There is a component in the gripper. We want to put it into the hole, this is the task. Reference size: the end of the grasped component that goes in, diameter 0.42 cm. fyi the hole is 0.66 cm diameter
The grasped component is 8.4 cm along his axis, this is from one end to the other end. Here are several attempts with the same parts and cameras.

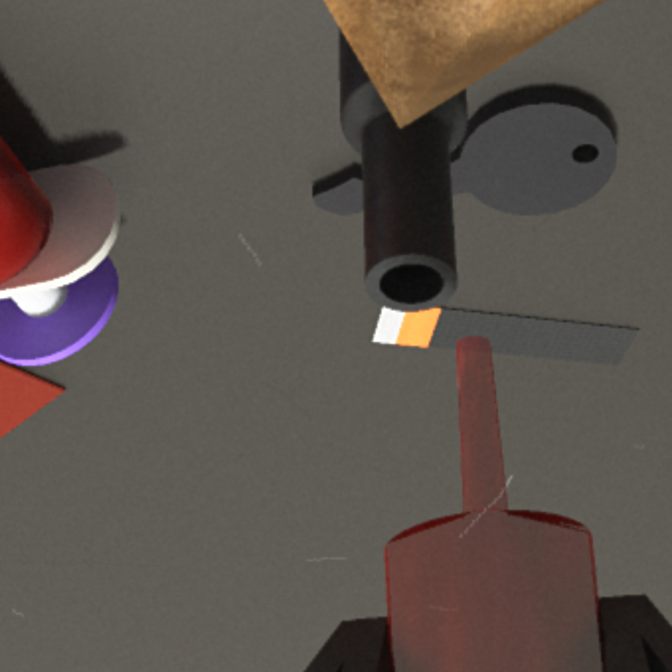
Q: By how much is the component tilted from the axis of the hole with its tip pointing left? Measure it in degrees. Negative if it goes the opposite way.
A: 1
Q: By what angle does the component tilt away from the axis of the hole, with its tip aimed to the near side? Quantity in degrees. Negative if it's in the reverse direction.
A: 7
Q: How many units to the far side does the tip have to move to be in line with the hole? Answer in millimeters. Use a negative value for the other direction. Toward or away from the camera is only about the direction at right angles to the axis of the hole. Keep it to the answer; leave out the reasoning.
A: 3
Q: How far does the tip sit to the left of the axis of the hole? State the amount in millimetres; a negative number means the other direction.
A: -6
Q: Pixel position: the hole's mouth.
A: (411, 284)

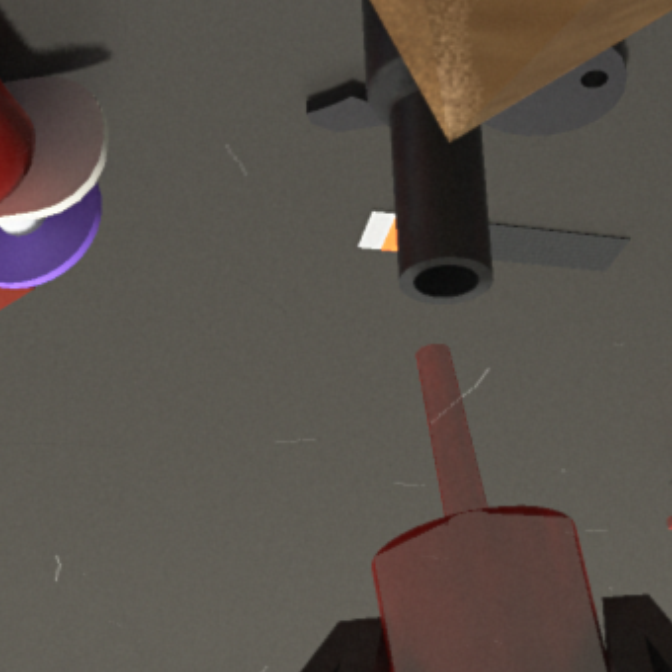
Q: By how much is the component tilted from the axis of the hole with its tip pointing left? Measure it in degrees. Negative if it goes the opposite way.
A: 7
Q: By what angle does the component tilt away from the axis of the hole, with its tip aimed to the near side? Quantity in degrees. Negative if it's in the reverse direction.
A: -4
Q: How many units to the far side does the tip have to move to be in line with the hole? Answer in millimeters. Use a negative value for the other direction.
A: 0
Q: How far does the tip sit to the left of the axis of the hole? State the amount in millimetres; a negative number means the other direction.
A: 2
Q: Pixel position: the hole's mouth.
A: (446, 281)

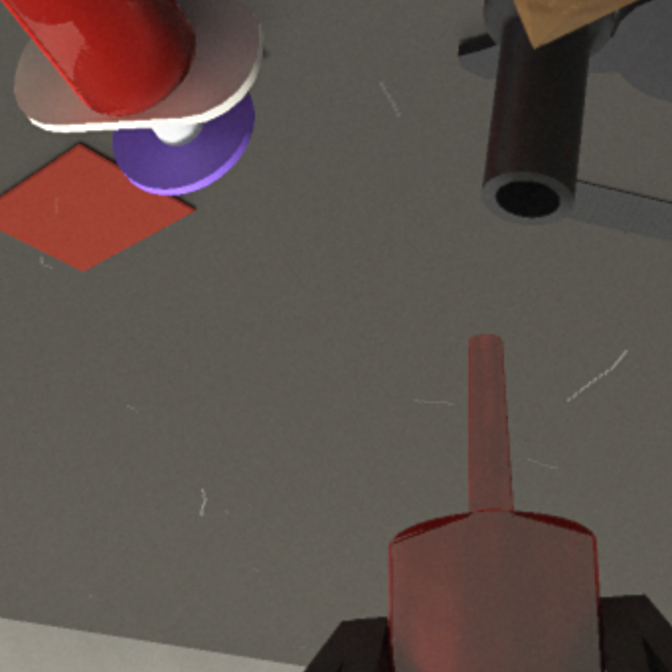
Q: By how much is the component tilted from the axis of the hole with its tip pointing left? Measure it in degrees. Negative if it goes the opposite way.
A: 8
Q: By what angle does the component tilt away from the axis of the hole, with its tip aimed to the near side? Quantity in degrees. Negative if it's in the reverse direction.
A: -1
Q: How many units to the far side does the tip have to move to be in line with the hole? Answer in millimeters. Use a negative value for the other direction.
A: 0
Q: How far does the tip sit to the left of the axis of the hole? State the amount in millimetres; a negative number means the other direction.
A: 3
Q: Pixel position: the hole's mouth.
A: (527, 199)

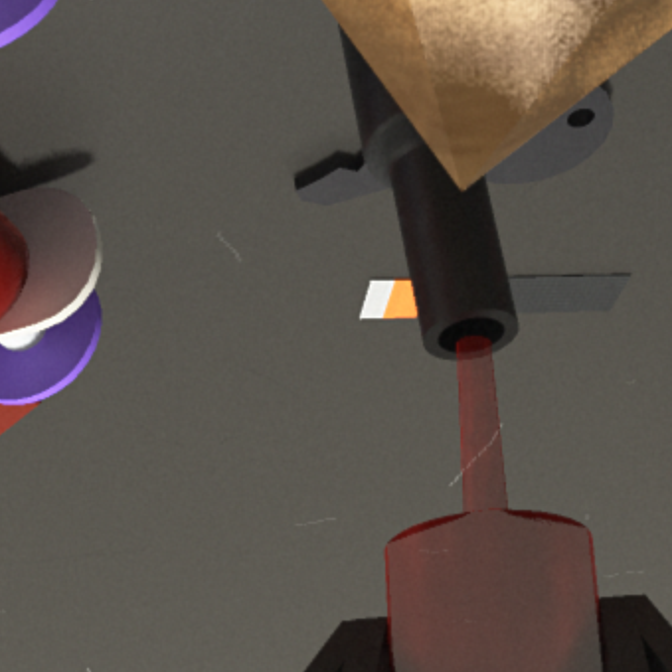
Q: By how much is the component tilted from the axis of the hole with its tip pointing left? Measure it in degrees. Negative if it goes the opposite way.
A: -7
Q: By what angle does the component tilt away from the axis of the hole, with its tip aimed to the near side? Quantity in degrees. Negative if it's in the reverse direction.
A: 0
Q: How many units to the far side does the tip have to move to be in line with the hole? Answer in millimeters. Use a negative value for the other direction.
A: -1
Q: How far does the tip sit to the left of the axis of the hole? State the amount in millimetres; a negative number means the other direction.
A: 0
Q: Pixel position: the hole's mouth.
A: (471, 335)

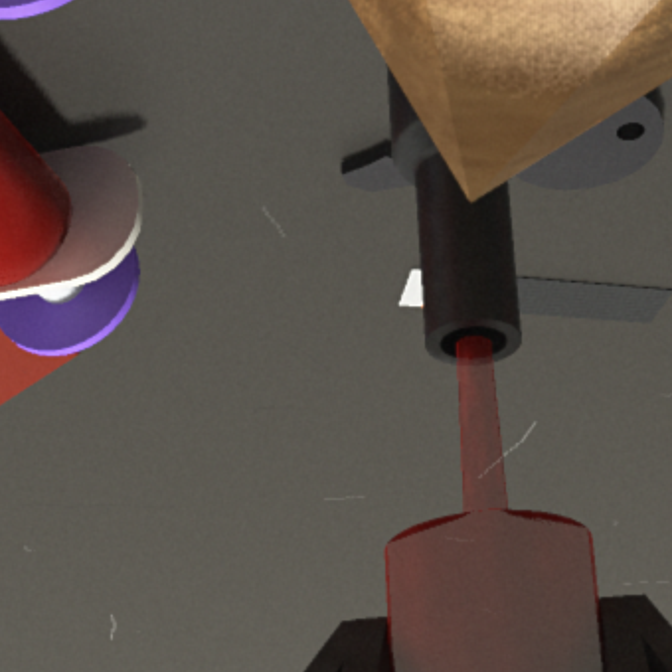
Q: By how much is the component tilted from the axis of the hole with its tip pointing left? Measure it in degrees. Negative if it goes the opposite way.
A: 0
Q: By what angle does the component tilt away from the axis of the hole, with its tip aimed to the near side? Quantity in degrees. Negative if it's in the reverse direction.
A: 0
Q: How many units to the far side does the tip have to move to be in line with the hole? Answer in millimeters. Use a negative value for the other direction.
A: 0
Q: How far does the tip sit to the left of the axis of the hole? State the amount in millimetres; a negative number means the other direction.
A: 0
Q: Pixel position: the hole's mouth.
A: (473, 343)

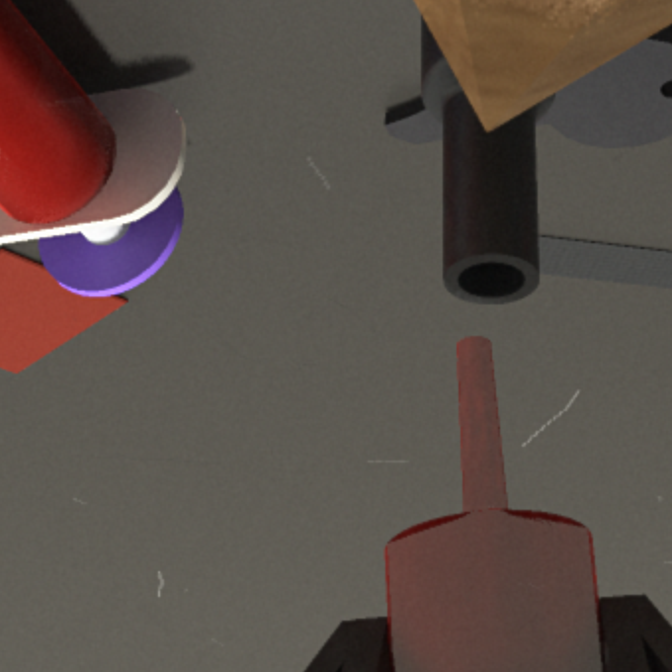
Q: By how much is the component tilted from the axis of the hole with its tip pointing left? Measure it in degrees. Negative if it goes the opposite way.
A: 3
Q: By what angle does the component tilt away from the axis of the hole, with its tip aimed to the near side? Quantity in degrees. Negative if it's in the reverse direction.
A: 0
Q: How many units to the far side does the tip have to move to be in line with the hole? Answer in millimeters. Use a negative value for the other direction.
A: -2
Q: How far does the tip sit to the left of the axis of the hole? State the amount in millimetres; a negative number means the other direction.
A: 2
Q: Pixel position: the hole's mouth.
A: (491, 280)

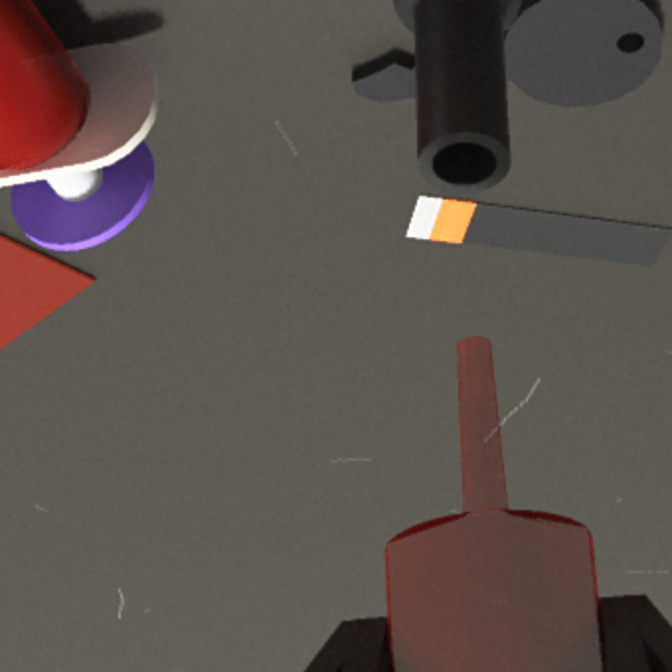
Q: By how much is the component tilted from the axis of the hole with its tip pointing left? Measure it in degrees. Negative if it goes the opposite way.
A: 2
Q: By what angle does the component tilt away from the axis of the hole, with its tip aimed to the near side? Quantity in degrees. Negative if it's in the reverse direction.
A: 3
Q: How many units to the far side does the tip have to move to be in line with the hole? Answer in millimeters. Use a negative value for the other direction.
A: -2
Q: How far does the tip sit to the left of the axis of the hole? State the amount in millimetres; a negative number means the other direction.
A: 0
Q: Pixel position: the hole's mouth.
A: (464, 164)

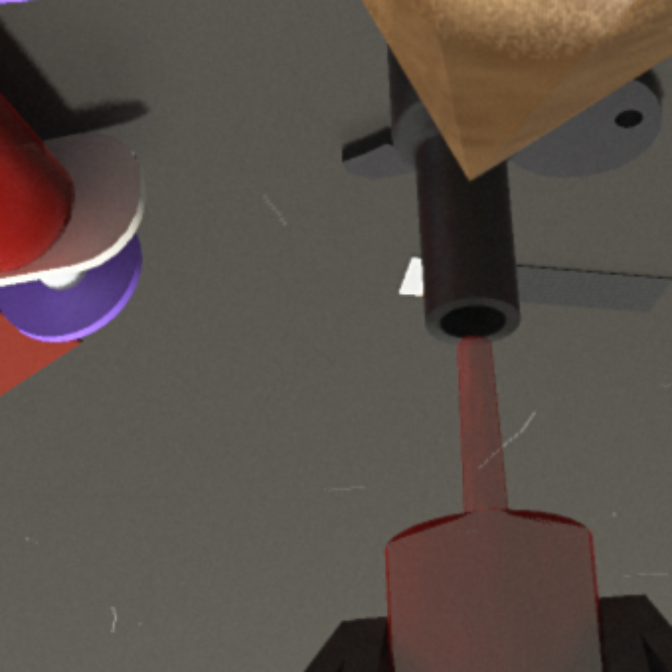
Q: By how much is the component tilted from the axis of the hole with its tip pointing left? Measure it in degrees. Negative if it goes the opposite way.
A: 0
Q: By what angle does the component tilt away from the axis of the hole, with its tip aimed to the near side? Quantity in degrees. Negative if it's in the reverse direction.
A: 0
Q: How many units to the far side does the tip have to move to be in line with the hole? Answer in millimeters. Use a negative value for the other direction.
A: 1
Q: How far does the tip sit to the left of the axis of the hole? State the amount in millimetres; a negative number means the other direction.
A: 0
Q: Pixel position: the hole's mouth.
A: (473, 322)
